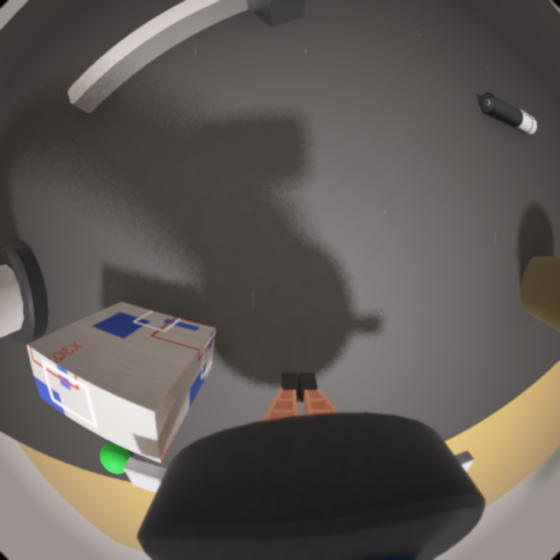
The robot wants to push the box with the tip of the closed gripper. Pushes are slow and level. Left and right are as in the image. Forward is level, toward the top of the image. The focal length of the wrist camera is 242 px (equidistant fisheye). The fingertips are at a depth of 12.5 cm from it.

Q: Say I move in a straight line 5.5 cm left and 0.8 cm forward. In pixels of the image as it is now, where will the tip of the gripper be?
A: [198, 362]

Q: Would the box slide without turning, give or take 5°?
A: Yes.

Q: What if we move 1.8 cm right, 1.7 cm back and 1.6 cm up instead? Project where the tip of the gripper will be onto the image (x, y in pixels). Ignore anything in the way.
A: [332, 418]

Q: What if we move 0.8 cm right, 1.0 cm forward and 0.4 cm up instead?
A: [314, 366]

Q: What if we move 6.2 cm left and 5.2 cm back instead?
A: [202, 436]
